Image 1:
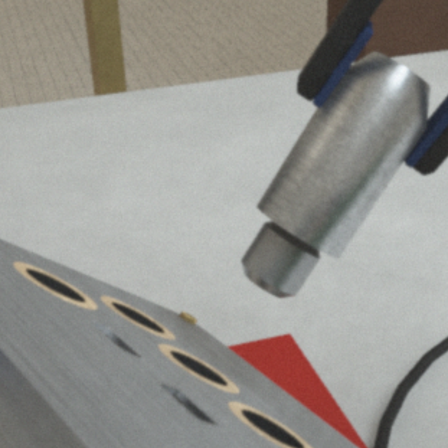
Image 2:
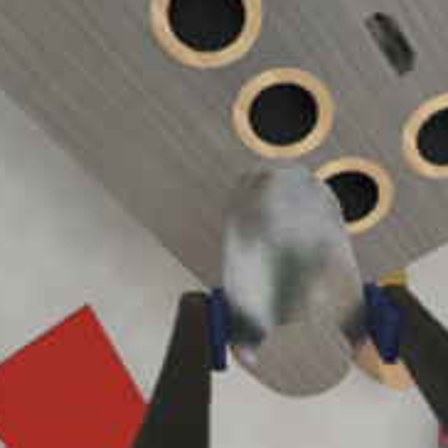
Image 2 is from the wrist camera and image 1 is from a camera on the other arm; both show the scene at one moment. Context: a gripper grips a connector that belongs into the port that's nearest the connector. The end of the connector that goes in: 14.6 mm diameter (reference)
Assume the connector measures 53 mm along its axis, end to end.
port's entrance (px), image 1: (198, 368)
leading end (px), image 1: (263, 285)
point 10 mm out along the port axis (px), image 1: (221, 329)
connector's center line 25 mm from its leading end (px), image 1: (326, 188)
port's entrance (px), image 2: (283, 115)
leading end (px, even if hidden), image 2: (275, 187)
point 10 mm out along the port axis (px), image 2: (288, 140)
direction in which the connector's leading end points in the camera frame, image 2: [-0.08, -0.63, 0.77]
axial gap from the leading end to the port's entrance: 23.0 mm
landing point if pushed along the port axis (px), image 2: (266, 124)
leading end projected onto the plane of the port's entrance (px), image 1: (211, 373)
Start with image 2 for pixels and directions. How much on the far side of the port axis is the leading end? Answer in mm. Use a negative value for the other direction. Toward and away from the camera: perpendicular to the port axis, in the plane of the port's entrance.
1.5
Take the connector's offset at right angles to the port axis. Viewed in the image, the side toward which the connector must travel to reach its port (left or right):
Right
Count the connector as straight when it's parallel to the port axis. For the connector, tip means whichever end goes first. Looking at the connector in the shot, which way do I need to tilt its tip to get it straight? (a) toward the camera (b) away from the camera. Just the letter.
a
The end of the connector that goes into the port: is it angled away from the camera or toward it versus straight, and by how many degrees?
Away from the camera, 7.2°
